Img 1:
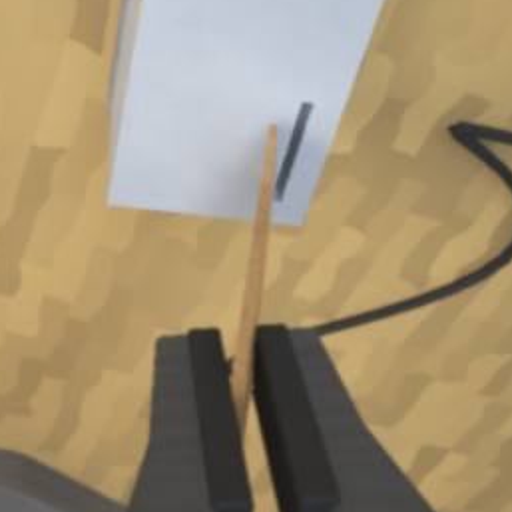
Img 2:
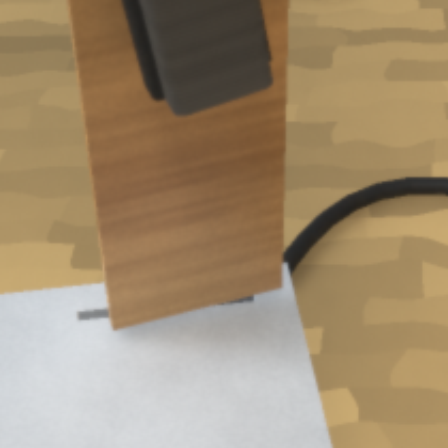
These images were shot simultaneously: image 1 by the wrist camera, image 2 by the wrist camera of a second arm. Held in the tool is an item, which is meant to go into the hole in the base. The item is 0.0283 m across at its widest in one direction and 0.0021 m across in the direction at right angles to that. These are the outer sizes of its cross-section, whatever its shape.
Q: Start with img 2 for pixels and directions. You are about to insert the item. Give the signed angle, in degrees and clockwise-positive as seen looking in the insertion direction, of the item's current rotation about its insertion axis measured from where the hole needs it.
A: -11°
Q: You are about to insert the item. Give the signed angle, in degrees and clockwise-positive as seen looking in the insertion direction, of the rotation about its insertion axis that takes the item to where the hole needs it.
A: +11°
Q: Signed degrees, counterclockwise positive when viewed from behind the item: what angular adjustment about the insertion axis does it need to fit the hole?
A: -11
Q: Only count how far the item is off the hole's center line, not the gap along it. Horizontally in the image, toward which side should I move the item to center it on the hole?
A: The left.
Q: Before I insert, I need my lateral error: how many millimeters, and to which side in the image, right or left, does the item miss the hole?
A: 4.8 mm, right
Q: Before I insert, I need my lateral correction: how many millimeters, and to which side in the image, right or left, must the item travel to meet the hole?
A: 4.8 mm, left
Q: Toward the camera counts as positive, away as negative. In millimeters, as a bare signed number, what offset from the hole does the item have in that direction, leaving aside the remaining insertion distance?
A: 4.1
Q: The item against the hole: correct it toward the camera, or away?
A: away
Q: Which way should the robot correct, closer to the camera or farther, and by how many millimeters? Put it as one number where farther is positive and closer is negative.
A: +4.1 mm
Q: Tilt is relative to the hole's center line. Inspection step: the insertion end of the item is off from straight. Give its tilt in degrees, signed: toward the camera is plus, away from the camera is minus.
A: -15°
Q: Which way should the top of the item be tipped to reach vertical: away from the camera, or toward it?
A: away
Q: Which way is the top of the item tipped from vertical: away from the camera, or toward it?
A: toward
